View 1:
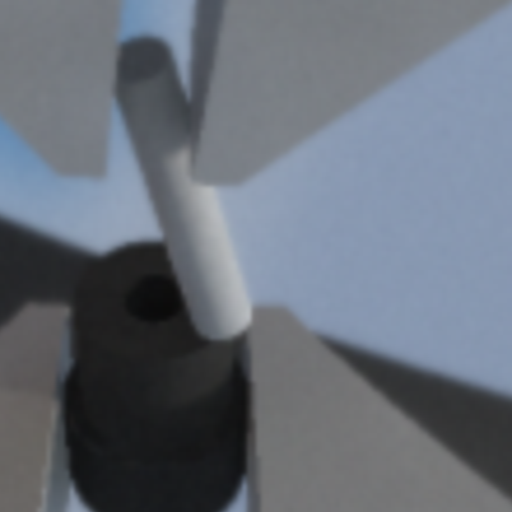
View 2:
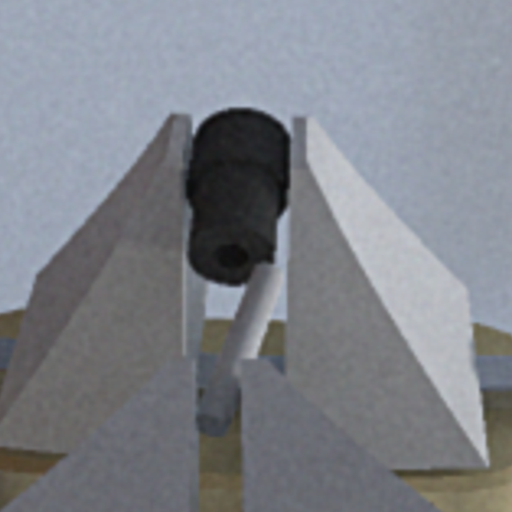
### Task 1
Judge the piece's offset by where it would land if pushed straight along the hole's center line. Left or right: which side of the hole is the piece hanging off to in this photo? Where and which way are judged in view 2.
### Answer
right

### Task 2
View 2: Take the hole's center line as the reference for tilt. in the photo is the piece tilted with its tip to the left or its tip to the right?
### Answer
right

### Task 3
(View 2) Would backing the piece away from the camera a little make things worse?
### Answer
Yes
